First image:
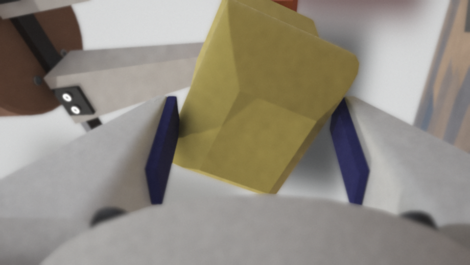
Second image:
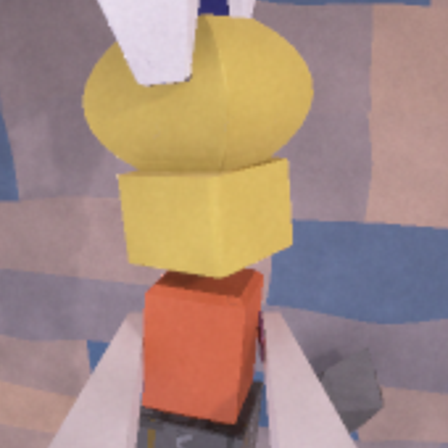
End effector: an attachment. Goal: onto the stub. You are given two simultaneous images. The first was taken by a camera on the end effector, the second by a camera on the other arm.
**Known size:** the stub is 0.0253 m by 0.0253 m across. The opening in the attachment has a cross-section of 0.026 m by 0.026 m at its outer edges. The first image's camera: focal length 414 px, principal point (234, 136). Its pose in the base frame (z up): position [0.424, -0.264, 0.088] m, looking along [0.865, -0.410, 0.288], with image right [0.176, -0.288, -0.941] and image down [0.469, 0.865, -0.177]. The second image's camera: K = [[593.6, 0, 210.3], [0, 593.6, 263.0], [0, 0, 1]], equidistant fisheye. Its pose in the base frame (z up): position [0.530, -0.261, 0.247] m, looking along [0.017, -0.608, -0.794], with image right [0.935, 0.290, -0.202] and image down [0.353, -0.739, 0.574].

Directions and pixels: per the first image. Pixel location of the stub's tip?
(259, 29)
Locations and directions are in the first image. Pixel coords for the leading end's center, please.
(253, 43)
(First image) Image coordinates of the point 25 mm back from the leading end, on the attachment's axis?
(254, 79)
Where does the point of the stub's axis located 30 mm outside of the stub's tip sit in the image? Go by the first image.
(260, 83)
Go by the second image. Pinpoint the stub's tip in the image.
(208, 276)
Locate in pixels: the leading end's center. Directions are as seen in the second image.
(211, 253)
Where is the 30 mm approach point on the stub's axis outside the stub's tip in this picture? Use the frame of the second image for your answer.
(215, 161)
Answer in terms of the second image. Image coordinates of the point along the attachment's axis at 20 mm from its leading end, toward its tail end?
(204, 174)
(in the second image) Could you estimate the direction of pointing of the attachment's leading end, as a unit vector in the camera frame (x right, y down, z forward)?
[0.09, 0.96, 0.28]
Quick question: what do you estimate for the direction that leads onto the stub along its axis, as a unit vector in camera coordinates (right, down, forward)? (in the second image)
[-0.06, 0.94, 0.33]
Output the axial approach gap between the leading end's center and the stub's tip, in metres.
0.0071
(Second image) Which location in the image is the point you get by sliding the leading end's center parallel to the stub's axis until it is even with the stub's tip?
(209, 279)
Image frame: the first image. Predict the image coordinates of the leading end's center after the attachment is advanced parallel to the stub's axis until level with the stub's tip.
(253, 32)
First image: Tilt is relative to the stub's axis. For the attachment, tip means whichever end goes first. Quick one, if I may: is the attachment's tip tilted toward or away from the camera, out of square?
Away
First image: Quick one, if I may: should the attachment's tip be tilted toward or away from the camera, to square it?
Toward
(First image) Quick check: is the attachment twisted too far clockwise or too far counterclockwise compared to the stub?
clockwise
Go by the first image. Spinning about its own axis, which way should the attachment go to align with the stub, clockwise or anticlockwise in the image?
It should go anticlockwise.
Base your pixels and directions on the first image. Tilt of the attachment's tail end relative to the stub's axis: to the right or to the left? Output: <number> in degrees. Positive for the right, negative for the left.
1
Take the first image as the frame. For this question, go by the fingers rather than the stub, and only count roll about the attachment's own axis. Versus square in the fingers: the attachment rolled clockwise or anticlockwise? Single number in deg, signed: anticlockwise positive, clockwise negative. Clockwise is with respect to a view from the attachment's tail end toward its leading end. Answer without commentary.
-24
